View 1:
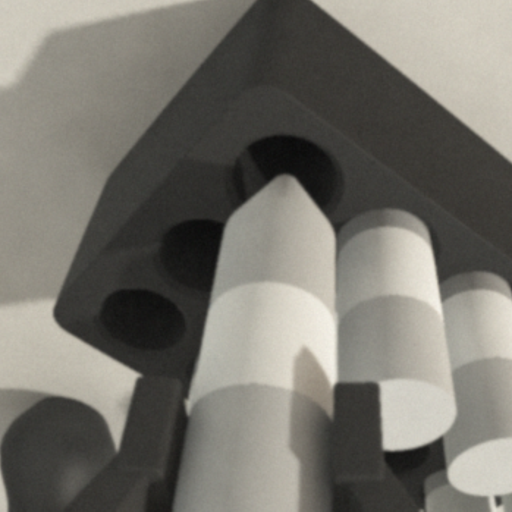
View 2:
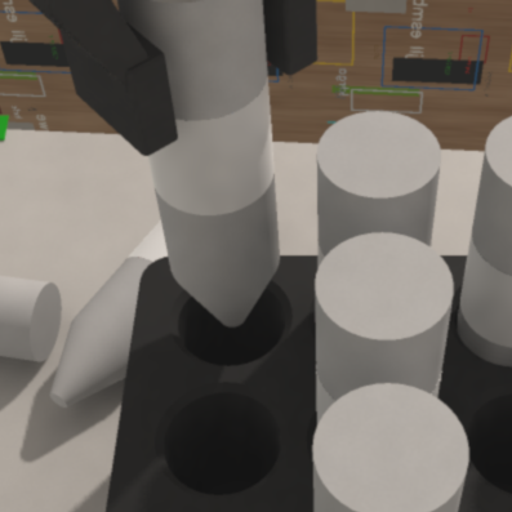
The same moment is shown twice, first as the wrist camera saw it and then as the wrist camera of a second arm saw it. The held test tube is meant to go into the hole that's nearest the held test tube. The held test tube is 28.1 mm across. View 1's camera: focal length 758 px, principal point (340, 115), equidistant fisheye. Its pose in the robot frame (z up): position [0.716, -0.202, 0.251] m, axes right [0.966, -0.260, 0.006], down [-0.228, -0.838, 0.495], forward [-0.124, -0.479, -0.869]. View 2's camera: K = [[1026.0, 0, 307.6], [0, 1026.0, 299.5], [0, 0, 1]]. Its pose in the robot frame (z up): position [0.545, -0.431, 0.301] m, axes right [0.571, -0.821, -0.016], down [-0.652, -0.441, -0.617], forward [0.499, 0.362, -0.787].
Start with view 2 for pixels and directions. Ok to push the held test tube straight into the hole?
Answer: Yes. It's lined up and straight, so push it straight in.
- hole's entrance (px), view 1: (284, 183)
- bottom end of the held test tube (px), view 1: (285, 185)
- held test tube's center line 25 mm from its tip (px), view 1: (279, 241)
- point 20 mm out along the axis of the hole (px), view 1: (279, 228)
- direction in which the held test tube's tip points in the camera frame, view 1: [0.00, -0.49, 0.87]
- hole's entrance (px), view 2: (231, 317)
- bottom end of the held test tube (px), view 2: (232, 316)
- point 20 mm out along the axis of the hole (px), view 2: (225, 270)
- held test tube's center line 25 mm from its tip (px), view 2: (225, 257)
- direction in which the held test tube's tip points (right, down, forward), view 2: [0.02, 0.62, 0.79]
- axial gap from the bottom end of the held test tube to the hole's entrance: 0 mm
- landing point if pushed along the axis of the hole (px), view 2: (232, 317)
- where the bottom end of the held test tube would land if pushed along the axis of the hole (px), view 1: (285, 184)
